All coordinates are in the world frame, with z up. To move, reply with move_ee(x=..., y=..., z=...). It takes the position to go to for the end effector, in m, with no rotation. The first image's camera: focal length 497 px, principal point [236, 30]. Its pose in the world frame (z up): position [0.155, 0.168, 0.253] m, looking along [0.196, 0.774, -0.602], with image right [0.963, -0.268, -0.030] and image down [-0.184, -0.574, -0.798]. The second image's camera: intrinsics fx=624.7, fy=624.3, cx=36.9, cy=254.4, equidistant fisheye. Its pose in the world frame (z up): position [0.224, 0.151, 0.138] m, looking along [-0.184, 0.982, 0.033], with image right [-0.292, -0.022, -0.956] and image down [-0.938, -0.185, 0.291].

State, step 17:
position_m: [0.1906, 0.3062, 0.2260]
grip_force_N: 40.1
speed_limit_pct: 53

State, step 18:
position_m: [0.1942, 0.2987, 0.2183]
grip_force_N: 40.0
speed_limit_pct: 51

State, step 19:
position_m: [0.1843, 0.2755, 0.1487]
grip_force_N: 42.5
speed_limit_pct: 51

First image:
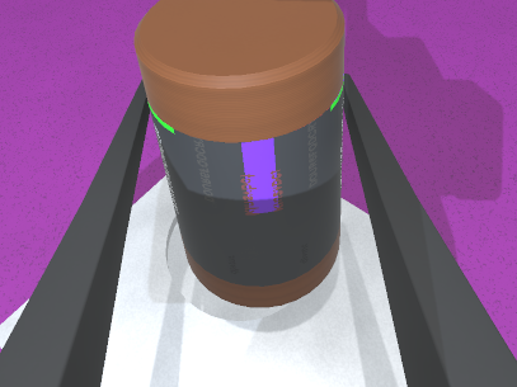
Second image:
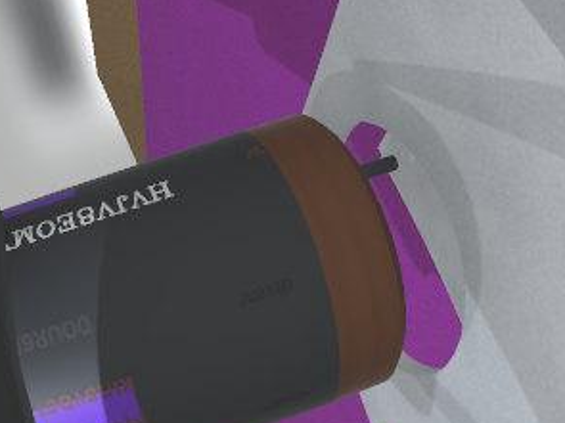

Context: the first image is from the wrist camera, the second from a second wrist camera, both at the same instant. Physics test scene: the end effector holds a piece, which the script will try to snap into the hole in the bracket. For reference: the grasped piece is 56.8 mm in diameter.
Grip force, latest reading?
42.5 N
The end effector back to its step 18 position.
move_ee(x=0.1942, y=0.2987, z=0.2183)
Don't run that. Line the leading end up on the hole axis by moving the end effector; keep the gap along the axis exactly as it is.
move_ee(x=0.1778, y=0.2824, z=0.1487)
